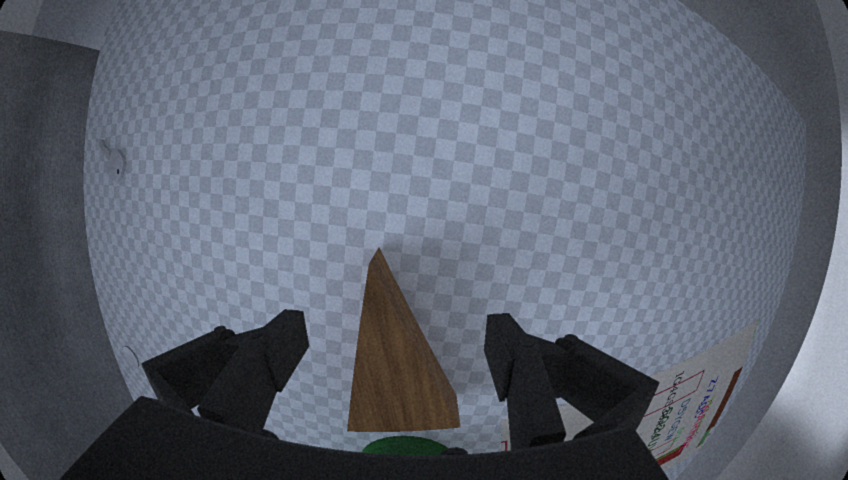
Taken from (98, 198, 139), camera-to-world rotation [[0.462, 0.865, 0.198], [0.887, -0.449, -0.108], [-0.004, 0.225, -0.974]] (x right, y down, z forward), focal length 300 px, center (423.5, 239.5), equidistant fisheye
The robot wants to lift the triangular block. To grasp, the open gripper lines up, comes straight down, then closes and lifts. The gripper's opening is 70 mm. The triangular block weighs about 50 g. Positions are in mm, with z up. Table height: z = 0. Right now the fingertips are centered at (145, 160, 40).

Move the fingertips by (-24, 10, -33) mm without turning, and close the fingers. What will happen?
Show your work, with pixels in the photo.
Open fingertips: (321, 246) and (471, 246)
Their height above the table: 8 mm
Way in: clear.
The fingers overlap it by 19 mm from their tips.
Width at the pads: 3 mm
Once gripped, the pads press on it about 20° from head-on.
Weight: about 50 g
Center of mass: (395, 372), 62 mm horizontally from the middle of where it's gripped
The pads can hold that.
Answer: It's held firmly, and lifts cleanly.

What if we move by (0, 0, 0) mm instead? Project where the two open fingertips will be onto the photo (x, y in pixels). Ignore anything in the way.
(307, 329) and (485, 333)
